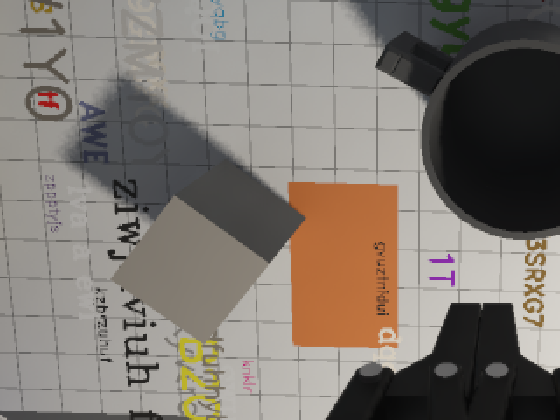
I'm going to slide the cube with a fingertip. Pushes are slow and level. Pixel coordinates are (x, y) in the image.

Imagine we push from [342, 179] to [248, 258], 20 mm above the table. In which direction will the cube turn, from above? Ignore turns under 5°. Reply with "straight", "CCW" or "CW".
CW
